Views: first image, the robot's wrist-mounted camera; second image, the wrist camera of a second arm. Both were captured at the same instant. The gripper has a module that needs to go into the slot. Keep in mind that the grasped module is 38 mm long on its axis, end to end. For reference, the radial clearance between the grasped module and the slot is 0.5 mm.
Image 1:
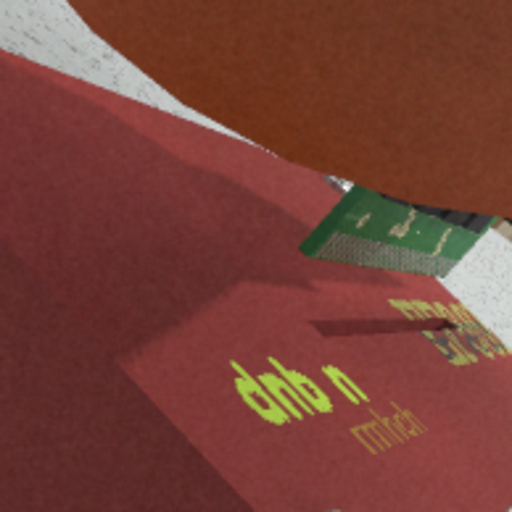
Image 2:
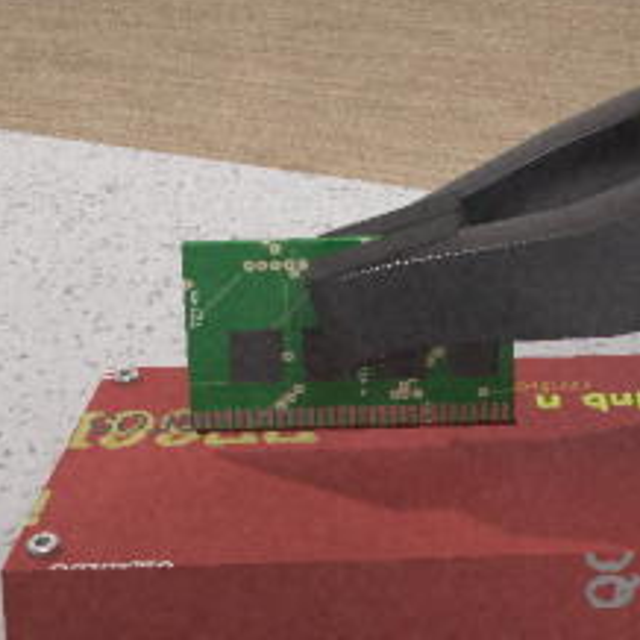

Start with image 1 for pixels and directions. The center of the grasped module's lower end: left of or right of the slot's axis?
left
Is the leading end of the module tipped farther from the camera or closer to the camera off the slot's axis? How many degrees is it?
0 degrees
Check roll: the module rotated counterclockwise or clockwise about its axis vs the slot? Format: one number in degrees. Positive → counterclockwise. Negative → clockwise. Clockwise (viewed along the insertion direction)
0
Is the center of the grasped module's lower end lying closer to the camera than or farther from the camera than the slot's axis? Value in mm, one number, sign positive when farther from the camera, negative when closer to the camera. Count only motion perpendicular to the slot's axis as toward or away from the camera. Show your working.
Image 1: leading end at (385, 266), slot at (398, 325)
Image 2: leading end at (354, 423), slot at (357, 426)
Let g be the gap along the axis, d the offset away from image 1's camera, and s the offset to the right in image 1
s ≈ -6.6 mm
In image 1 it looks 4.7 mm out along the axis: 0.98 g + 0.19 d = 4.7
In image 2 it looks -0.7 mm across the axis (right is positive): -0.99 d - 0.13 s = -0.7
Solving: g = 4.5 mm, d = 1.6 mm
Answer: +1.6
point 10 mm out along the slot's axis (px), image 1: (447, 271)
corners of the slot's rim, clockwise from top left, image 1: (307, 320), (446, 318), (457, 329), (324, 337)
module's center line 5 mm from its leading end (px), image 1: (410, 239)
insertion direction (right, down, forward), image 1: [-0.67, 0.74, 0.09]
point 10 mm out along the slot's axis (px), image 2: (356, 380)
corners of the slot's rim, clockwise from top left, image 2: (199, 427), (515, 418), (516, 425), (196, 434)
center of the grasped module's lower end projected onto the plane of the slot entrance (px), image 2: (354, 444)
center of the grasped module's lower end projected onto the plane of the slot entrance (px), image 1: (363, 291)
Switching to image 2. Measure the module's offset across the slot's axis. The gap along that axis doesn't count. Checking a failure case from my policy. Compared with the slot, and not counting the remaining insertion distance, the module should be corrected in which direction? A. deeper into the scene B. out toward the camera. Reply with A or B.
A
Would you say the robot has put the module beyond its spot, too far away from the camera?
No
